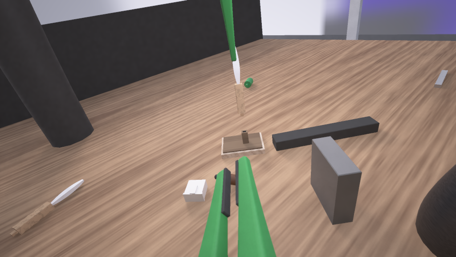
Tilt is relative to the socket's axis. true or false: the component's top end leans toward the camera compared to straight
false
